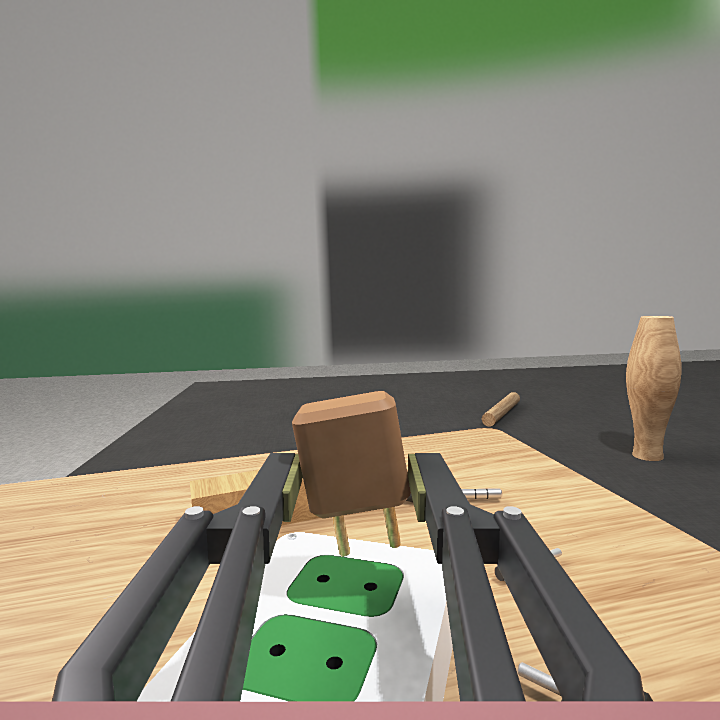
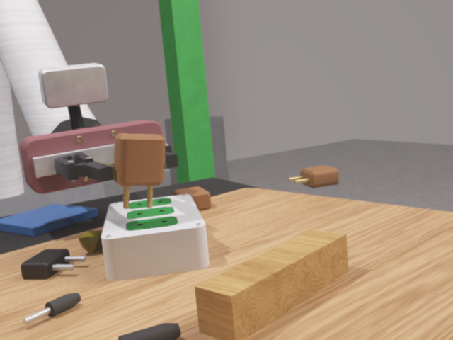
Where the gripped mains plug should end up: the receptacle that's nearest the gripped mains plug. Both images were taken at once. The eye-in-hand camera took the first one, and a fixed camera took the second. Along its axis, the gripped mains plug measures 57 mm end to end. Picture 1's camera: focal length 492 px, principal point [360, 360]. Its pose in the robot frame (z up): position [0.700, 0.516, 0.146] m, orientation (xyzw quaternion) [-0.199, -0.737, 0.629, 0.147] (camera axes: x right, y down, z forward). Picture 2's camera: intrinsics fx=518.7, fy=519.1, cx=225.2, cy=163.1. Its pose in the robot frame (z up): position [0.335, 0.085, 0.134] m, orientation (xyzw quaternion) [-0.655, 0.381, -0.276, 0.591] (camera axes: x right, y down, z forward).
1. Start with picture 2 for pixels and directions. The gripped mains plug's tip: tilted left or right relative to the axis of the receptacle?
left
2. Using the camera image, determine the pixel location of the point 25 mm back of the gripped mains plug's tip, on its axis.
[138, 176]
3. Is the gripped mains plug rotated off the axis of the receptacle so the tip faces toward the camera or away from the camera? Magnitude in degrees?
1° toward
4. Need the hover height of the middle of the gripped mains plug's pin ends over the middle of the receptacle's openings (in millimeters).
14
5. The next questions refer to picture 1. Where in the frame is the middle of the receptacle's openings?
[346, 582]
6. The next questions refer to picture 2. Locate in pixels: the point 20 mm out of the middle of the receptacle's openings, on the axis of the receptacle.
[148, 198]
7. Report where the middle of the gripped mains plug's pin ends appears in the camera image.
[137, 207]
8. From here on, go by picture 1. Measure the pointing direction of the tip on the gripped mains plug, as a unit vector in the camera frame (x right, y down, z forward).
[0.18, 0.98, 0.13]
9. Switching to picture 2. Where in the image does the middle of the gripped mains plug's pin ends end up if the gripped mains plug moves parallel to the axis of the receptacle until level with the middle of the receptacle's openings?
[139, 225]
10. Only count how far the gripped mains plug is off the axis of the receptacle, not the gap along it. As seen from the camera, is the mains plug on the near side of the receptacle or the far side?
near
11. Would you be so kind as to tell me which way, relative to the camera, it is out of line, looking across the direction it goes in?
Toward the camera
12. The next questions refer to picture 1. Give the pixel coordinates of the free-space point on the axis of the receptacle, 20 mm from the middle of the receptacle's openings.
[344, 533]
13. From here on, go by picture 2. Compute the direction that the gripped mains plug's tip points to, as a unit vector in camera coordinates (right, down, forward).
[-0.05, 0.99, 0.11]
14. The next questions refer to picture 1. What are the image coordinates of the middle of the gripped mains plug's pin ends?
[370, 550]
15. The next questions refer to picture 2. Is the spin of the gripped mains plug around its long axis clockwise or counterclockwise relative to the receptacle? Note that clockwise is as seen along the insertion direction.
counterclockwise
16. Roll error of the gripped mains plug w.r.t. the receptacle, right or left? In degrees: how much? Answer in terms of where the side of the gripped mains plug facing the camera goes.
18° right
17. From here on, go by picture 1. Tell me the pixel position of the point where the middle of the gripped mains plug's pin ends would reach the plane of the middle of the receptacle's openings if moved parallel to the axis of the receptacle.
[371, 584]
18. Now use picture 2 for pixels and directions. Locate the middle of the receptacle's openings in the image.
[151, 223]
